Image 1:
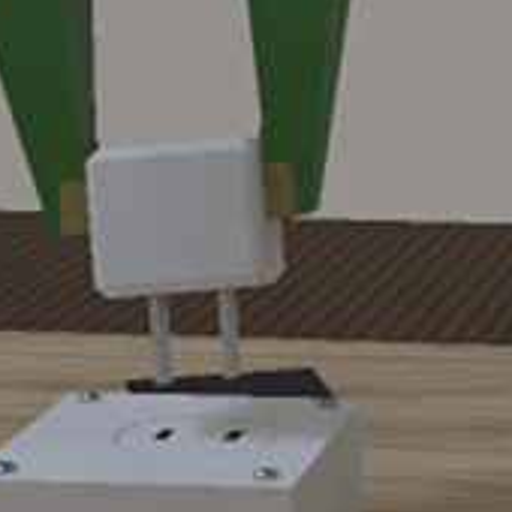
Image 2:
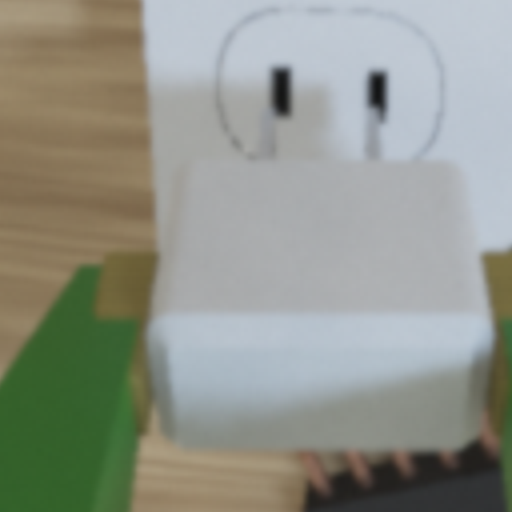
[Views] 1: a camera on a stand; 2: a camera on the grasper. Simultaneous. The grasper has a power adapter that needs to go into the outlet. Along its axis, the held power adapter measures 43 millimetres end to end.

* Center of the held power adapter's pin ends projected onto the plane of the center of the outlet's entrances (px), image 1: (199, 435)
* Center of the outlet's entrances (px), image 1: (199, 434)
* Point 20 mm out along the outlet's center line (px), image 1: (197, 327)
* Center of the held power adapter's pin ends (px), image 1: (198, 380)
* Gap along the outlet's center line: 10.1 mm
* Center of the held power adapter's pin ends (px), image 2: (320, 127)
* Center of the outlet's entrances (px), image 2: (328, 94)
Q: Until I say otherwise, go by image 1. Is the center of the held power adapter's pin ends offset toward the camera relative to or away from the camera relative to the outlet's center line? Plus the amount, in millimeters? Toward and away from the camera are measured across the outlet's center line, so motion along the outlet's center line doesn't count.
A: Toward, 0.1 mm
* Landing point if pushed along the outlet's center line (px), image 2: (328, 93)
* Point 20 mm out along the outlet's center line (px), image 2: (311, 165)
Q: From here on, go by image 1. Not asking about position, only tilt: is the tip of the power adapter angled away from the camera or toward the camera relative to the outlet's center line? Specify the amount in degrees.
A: Toward, 11 degrees
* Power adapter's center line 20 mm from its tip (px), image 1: (190, 270)
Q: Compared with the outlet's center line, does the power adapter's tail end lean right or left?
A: Left
